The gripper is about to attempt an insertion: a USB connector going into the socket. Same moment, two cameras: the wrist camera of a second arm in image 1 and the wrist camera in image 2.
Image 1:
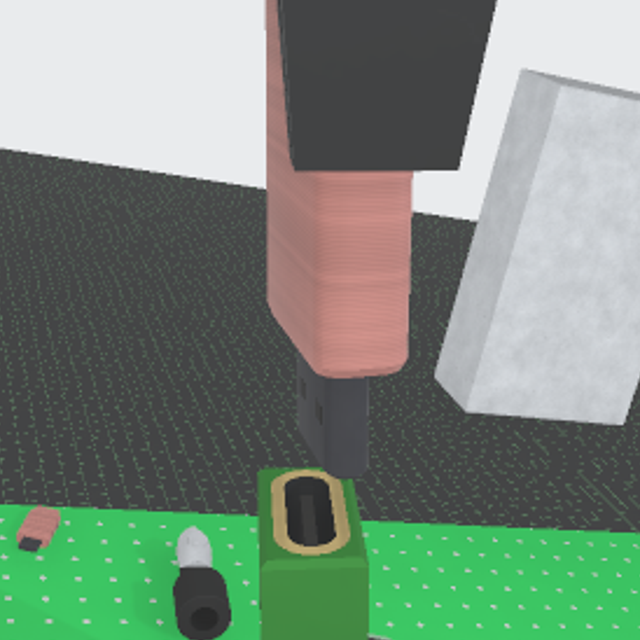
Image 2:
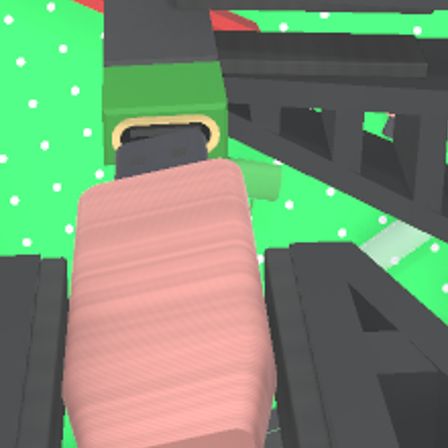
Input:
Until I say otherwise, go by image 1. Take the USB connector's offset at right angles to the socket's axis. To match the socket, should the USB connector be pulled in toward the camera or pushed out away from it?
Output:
Pulled in
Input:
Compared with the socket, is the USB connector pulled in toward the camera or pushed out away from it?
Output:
Pushed out
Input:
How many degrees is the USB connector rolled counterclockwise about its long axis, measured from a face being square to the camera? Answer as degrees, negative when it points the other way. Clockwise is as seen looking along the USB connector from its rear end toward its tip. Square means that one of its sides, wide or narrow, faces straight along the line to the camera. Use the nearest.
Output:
16
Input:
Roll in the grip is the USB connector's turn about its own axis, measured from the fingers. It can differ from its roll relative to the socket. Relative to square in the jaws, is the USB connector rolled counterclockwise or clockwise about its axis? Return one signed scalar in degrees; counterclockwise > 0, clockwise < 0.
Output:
11
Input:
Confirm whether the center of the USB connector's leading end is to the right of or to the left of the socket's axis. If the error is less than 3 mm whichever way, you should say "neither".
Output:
neither
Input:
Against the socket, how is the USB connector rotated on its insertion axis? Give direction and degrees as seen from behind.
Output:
Anticlockwise 11°
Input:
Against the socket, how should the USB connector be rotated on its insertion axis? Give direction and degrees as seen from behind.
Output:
Clockwise 11°
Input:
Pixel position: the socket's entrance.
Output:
[309, 509]
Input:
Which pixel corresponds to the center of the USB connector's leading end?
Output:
[331, 450]
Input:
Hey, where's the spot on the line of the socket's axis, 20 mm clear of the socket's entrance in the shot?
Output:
[308, 175]
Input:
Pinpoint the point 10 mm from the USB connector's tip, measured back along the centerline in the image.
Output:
[332, 286]
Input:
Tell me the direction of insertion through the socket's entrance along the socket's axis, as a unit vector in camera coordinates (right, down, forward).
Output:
[0.00, 0.95, 0.32]
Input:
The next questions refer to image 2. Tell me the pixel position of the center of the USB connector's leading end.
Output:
[160, 146]
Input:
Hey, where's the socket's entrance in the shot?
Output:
[165, 136]
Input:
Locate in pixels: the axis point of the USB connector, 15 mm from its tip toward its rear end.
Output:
[165, 263]
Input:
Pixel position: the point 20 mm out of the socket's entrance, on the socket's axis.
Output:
[179, 293]
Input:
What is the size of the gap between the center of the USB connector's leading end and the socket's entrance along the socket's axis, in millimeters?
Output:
3.5
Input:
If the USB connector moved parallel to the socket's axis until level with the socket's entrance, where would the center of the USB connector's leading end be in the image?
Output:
[159, 124]
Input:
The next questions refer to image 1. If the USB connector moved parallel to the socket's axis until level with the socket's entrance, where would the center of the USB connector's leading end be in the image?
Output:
[331, 504]
